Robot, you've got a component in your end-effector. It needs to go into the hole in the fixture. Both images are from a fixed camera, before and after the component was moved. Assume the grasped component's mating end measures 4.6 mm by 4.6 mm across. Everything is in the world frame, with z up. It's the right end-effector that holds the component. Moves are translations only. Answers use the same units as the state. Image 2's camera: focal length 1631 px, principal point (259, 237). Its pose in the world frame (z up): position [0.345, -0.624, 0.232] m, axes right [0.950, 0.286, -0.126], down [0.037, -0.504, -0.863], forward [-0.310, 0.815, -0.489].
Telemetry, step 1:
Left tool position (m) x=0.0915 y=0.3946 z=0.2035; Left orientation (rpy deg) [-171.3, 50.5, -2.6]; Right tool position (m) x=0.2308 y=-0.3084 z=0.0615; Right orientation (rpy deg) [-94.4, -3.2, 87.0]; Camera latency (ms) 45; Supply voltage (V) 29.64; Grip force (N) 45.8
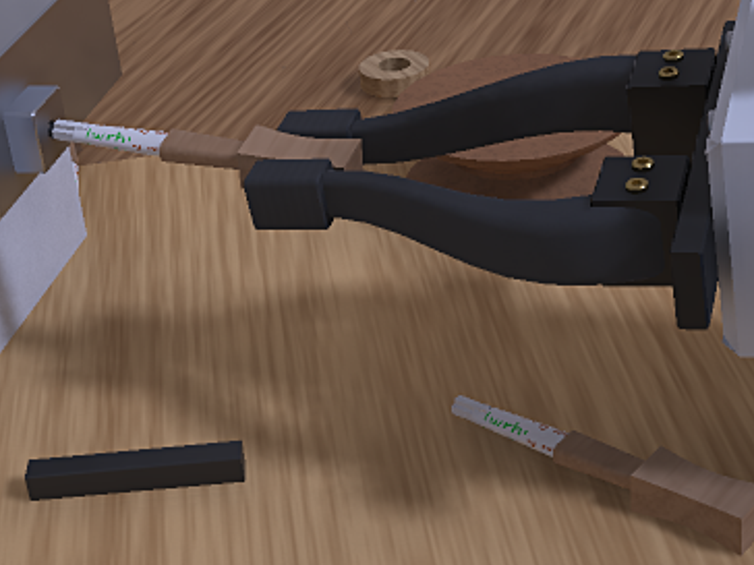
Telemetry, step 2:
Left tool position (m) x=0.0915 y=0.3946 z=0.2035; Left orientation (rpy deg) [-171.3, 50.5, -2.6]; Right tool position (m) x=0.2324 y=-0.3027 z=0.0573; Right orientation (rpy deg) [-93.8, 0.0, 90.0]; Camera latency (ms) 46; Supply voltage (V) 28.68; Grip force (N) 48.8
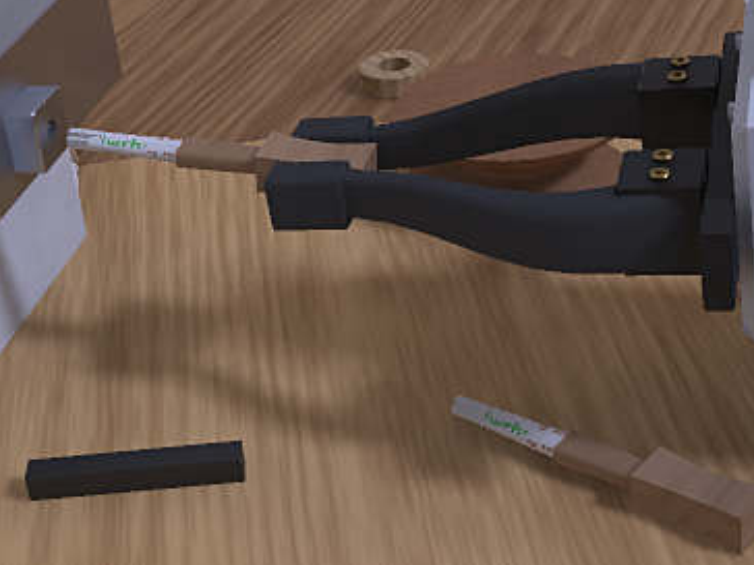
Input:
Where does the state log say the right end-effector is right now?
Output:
x=0.2324 y=-0.3027 z=0.0573

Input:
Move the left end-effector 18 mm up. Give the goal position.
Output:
x=0.0915 y=0.3946 z=0.2215

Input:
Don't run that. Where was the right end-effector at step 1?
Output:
x=0.2308 y=-0.3084 z=0.0615
